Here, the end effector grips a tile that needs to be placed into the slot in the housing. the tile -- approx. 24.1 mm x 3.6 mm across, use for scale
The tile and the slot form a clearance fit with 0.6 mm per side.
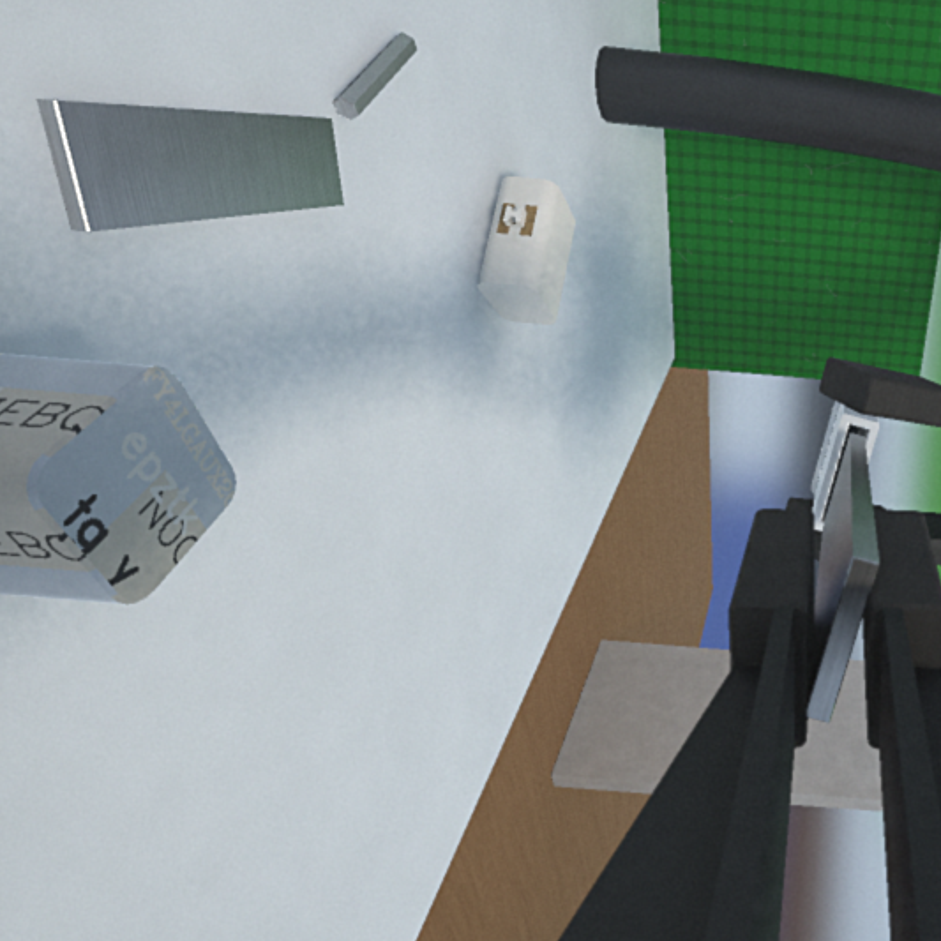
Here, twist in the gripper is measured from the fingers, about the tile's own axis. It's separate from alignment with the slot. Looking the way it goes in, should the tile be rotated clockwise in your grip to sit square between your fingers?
No
